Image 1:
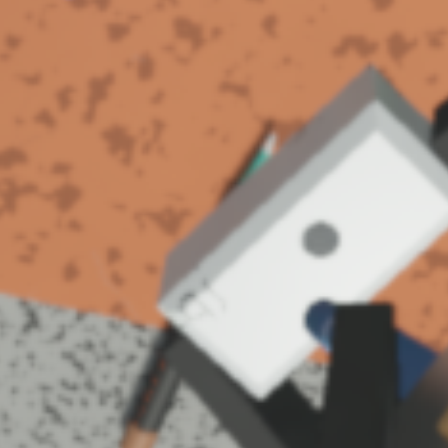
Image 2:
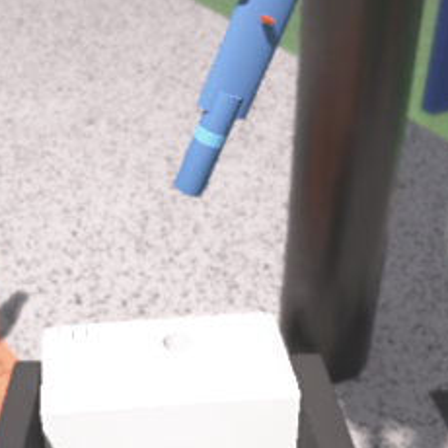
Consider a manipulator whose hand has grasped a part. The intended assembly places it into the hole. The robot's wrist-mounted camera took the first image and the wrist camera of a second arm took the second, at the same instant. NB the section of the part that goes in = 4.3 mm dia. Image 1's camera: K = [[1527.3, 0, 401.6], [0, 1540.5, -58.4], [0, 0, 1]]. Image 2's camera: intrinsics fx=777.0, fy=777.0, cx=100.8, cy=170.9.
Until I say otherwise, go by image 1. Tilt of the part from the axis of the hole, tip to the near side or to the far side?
far side
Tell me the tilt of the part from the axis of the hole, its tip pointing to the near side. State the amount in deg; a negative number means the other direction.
-16
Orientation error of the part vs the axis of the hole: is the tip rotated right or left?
left
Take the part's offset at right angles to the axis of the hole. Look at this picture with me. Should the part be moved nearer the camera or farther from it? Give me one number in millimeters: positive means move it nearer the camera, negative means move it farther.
-2.9 mm
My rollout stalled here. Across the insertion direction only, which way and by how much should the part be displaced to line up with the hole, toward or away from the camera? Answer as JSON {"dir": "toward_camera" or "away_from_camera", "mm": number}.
{"dir": "away_from_camera", "mm": 2.9}
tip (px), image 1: (322, 318)
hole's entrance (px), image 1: (320, 239)
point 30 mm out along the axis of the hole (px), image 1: (325, 372)
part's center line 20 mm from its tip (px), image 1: (382, 363)
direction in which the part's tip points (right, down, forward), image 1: [-0.31, 0.04, 0.95]
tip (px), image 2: (188, 188)
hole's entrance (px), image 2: (177, 341)
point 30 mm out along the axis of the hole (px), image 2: (175, 163)
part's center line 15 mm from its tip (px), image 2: (230, 89)
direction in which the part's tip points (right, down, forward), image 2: [-0.31, 0.85, 0.43]
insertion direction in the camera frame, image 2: [0.06, 0.87, 0.49]
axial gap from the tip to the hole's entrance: 24.8 mm
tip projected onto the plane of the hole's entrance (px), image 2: (188, 330)
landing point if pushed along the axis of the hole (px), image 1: (318, 216)
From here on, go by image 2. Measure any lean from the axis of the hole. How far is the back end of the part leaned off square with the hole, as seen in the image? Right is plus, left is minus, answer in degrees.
21°
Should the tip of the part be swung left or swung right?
It should be swung right.
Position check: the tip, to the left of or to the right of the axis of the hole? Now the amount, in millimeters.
right, 1.6 mm
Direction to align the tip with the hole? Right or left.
left
